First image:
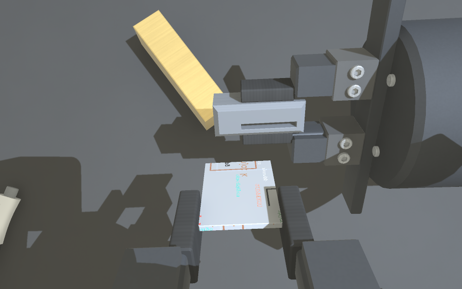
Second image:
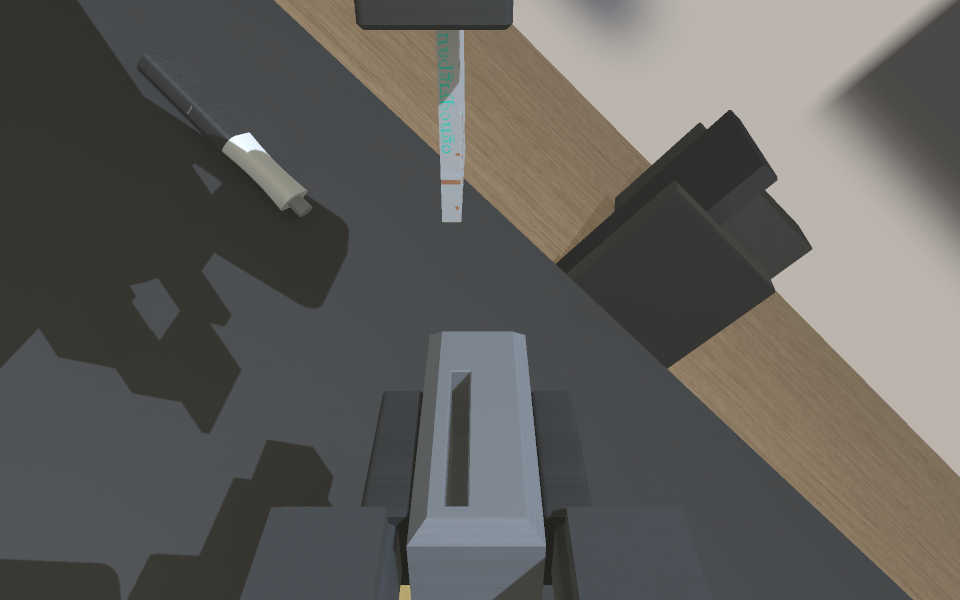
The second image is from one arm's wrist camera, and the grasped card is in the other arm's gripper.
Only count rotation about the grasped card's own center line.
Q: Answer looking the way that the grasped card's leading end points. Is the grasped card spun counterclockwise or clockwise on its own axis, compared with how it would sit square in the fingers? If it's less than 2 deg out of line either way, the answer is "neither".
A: neither

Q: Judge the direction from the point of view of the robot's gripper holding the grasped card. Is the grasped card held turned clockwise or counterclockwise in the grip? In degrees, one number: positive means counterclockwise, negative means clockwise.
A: 0.0
